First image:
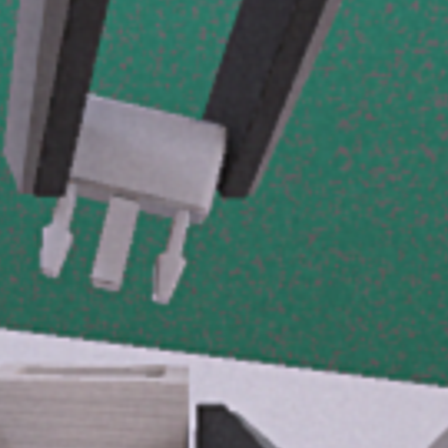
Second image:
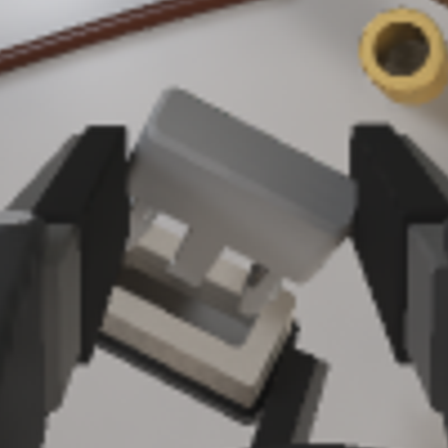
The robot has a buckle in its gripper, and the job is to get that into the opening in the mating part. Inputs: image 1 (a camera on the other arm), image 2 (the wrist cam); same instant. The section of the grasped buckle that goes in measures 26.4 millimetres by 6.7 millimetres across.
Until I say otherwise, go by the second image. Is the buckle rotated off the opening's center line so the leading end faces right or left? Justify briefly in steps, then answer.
Leading end at [189, 263]
30 mm back along its center line: [253, 166]
If it were straight, that would be at [182, 189]
The difference has a component of 73.6 px right
At about 7.66 px/mm, that's 73.6 / 7.66 = 9.6 mm
Its tail end leans asin(9.6 / 30) = 19° that way, so its leading end points left
=> Left
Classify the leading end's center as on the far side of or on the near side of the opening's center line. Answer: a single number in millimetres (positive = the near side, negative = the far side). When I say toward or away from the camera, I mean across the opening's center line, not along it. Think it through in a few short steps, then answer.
The second image: leading end at [189, 263], opening at [177, 290]
The first image: leading end at [104, 286], opening at [90, 371]
Let g be the gap along the axis, d the offset away from the second image's camera, and s the offset to the right in the second image
s ≈ 2.5 mm
In the second image it looks 3.7 mm out along the axis: 0.3 g + 0.95 d - 0.02 s = 3.7
In the first image it looks 15.5 mm out along the axis: 0.98 g + 0.16 d + 0.09 s = 15.5
Solving: g = 15.8 mm, d = -1.0 mm
=> 1.0
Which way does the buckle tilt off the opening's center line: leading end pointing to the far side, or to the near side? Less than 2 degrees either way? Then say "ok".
Near side
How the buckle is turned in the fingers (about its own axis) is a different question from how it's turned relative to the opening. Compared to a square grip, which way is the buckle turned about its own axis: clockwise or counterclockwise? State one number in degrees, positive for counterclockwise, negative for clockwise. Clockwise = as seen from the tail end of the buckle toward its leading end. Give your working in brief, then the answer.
Across its leading end, its midline runs from [121, 227] to [258, 299]
Square in the fingers, that would run from [113, 252] to [263, 274]
So it's rolled about 22° clockwise
=> -22
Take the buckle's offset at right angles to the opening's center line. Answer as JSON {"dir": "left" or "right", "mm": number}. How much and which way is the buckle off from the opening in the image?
{"dir": "right", "mm": 2.5}
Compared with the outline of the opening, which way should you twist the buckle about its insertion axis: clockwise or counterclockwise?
Twist it clockwise.
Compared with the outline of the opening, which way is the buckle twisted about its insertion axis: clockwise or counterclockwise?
It's twisted counterclockwise.
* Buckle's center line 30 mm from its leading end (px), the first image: [143, 128]
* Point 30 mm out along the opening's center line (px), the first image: [90, 205]
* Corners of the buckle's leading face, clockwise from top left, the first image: [40, 267], [169, 298], [166, 304], [43, 274]
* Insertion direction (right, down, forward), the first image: [0.00, 0.98, 0.18]
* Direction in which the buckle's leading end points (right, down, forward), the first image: [-0.24, 0.97, -0.06]
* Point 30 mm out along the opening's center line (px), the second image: [168, 227]
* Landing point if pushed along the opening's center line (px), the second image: [192, 294]
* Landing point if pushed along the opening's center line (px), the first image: [104, 371]
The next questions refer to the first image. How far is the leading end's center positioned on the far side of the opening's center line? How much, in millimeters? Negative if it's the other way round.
0.4
